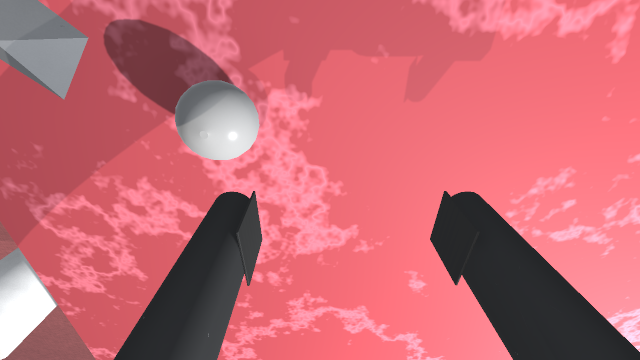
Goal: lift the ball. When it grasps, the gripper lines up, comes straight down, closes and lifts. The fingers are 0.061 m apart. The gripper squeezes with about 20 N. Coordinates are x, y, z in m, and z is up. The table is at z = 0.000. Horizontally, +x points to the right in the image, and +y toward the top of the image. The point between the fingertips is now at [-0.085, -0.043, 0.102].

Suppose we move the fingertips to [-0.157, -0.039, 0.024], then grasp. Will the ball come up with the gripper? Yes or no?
Yes

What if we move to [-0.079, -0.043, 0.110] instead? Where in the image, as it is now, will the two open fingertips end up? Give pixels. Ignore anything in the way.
[273, 232] and [468, 232]
